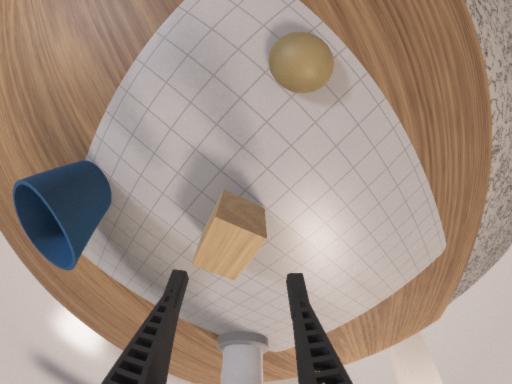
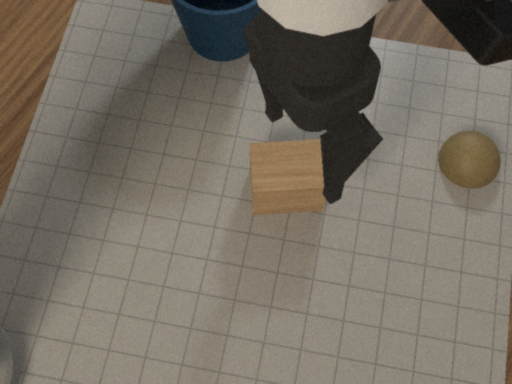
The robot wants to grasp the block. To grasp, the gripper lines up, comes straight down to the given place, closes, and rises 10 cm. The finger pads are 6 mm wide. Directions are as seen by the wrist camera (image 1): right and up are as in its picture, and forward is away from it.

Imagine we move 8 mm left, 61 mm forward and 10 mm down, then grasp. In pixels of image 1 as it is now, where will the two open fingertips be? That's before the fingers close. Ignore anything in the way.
(200, 258) and (267, 260)

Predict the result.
It slips out as the fingers close.
